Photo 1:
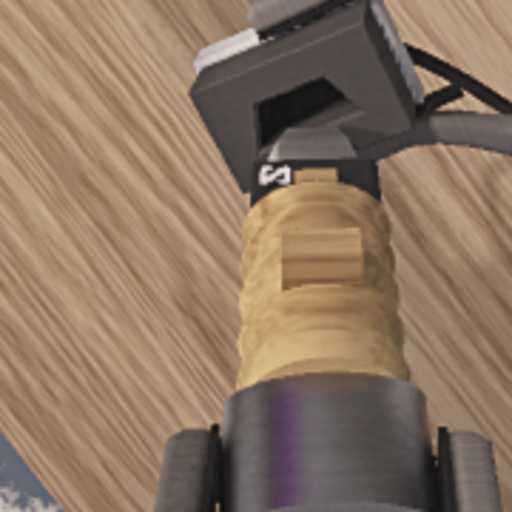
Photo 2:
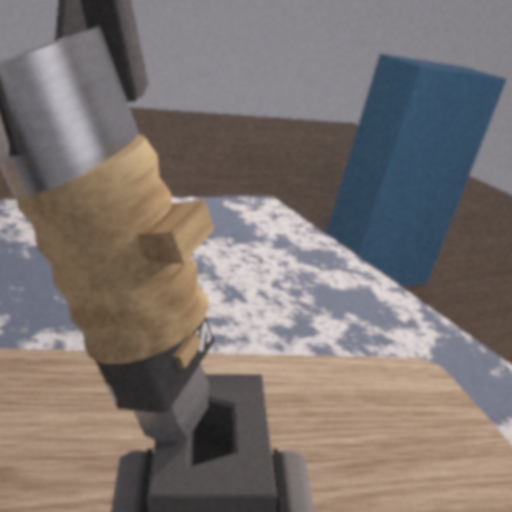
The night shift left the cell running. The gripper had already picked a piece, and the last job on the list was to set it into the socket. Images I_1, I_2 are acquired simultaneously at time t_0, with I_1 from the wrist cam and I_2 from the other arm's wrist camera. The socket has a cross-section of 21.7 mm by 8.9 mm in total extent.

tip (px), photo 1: (312, 137)
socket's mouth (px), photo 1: (300, 112)
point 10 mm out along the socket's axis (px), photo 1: (294, 133)
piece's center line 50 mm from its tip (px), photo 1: (322, 350)
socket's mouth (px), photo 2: (212, 426)
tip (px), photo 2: (188, 421)
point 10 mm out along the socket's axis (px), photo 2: (212, 388)
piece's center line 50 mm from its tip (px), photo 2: (101, 211)
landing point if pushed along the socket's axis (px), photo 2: (188, 427)
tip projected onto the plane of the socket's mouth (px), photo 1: (312, 133)
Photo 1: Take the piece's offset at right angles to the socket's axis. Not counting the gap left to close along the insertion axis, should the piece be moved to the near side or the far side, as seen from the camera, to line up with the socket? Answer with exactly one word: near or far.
near
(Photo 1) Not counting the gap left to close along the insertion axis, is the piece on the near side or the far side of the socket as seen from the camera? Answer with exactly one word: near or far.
far
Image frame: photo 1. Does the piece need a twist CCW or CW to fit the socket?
It needs a 26° twist CCW.
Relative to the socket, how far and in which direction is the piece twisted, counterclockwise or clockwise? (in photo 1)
It's twisted 26° clockwise.
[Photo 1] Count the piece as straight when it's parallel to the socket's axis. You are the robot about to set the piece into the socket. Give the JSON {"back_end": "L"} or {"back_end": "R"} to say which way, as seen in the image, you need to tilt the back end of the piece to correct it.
{"back_end": "L"}
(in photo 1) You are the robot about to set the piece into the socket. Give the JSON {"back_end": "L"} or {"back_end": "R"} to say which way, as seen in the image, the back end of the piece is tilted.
{"back_end": "R"}
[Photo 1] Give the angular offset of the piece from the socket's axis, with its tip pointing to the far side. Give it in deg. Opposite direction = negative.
-14
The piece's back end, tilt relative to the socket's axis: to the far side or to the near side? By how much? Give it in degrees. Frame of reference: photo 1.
far side, 14°
